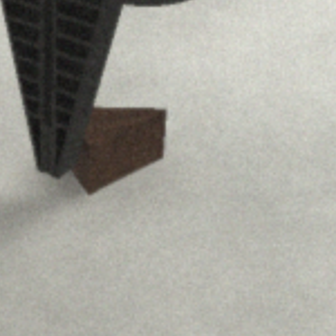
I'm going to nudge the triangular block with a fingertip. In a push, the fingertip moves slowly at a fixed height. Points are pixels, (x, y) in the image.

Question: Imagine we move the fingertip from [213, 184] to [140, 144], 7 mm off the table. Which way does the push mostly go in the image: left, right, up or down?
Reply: left

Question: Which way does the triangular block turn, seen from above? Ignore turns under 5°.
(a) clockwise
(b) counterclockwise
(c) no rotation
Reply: b
